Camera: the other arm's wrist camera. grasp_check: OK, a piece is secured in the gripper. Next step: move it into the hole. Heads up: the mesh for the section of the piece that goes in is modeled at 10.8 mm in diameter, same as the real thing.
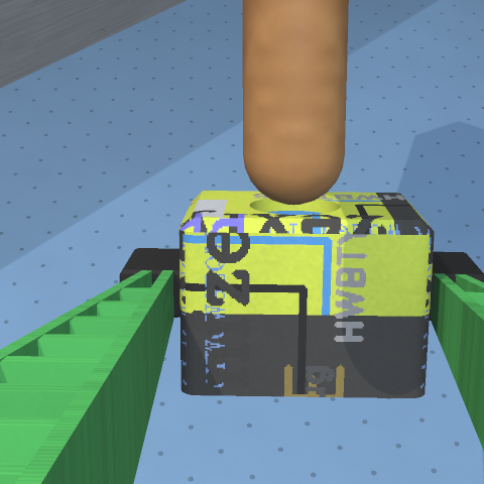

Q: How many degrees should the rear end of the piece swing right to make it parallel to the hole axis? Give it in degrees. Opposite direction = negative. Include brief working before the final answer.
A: Leading end at (293, 203)
10 mm back along its center line: (294, 109)
If it were straight, that would be at (294, 109)
The difference has a component of 0.7 px left
At about 9.54 px/mm, that's 0.7 / 9.54 = 0.1 mm
Its rear end leans asin(0.1 / 10) = 1° that way, so its leading end points right
So: 1

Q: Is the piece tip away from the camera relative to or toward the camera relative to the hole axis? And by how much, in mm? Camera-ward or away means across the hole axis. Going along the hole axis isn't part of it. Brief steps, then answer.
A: Leading end at (293, 203), hole at (294, 205)
Gap along the axis ≈ 8.2 mm
Pushed straight in, it lands at (291, 276)
Its miss has a component of 68.7 px toward the camera
Scale that way ≈ 1.71 px/mm
Offset = 68.7 / 1.71 = 40.2 mm
So: toward, 40.2 mm

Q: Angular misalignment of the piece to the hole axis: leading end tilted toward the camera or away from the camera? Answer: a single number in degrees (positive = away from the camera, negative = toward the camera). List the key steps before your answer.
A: If it were straight, the piece would be seen about 79° from end-on
It's seen about 79° from end-on
Its rear end leans 79 - 79 = 0°
So: 0

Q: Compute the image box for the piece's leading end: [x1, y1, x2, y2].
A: [283, 201, 303, 204]

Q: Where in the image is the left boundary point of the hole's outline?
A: (249, 204)

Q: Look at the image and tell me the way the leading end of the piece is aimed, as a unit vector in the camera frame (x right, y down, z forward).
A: [0.00, 0.97, 0.23]

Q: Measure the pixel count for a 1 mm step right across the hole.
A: 6.4
